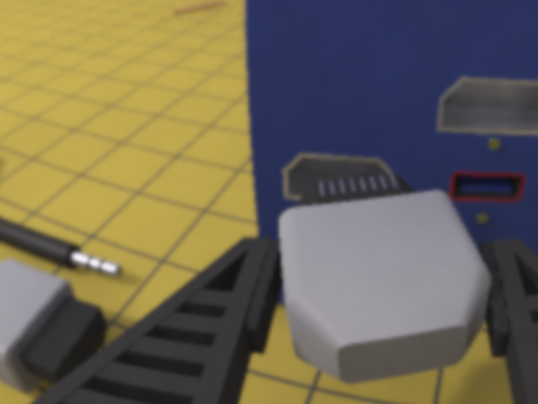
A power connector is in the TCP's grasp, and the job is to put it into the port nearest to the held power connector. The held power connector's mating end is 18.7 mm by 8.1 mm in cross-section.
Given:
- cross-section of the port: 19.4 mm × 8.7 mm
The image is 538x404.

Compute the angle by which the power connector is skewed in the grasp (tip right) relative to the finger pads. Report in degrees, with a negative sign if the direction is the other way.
-13

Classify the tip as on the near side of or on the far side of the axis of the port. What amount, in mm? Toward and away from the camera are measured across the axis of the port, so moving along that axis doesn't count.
3.9 mm to the near side

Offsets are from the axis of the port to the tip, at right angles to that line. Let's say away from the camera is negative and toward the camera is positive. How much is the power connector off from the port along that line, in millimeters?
+3.9 mm

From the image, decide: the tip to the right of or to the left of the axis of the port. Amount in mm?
3.3 mm right

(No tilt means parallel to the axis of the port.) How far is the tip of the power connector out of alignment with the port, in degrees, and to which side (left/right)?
13 degrees, left

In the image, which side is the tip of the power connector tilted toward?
Left

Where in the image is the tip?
(356, 197)

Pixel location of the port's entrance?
(339, 180)

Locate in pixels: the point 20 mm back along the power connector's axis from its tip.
(380, 282)

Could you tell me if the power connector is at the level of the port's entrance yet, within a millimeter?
no

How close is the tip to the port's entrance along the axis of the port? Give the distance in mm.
10.3 mm

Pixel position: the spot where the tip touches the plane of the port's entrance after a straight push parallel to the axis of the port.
(360, 165)

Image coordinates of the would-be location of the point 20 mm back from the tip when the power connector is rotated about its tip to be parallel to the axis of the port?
(345, 282)
